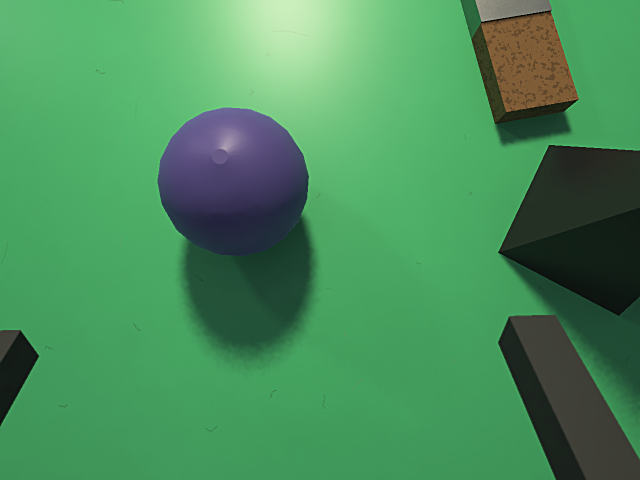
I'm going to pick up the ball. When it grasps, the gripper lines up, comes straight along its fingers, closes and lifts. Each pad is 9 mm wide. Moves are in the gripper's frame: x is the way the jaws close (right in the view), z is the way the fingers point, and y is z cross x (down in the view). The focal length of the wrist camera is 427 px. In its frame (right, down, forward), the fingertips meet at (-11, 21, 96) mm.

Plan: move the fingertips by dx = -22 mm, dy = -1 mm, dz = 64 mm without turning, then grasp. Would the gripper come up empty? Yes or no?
Yes

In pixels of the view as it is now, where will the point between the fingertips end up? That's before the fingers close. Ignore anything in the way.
(214, 180)

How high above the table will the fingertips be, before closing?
50 mm
